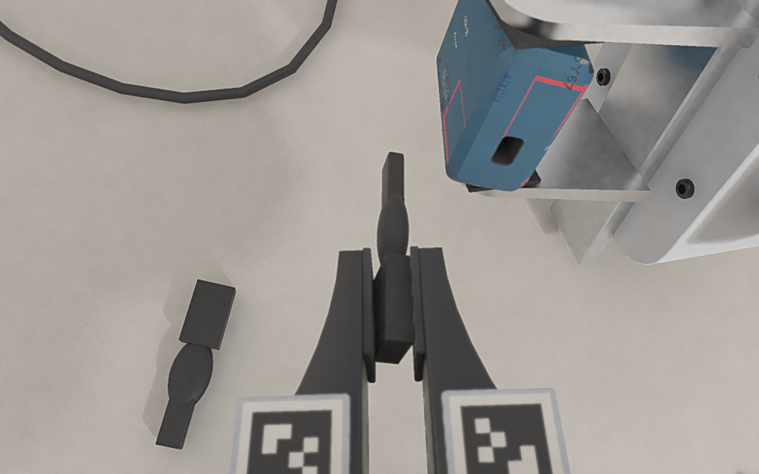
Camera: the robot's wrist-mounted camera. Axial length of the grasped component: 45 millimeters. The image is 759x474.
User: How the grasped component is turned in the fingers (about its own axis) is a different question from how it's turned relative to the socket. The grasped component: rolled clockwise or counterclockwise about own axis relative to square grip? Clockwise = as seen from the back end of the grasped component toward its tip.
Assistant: Clockwise

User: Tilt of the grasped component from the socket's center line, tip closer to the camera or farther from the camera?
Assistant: Closer

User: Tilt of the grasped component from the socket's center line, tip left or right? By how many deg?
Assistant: 1° right

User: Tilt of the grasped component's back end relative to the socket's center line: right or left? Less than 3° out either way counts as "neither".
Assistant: neither

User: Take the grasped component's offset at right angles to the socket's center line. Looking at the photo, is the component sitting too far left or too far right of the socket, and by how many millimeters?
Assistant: Too far left, 25 mm

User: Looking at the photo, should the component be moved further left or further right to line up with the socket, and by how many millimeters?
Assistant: Further right, 25 mm

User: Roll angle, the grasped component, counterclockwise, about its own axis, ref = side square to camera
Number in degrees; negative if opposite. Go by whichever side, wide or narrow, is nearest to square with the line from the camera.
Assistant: -14

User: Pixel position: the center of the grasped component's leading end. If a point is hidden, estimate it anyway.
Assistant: (392, 161)

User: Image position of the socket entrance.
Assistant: (507, 151)

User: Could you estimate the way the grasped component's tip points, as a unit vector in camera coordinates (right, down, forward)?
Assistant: [0.02, -0.84, 0.55]

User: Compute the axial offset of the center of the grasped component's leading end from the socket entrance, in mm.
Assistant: 0

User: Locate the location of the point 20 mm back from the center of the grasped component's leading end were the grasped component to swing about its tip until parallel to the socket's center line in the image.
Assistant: (392, 230)

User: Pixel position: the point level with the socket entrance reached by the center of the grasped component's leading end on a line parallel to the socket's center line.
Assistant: (392, 160)
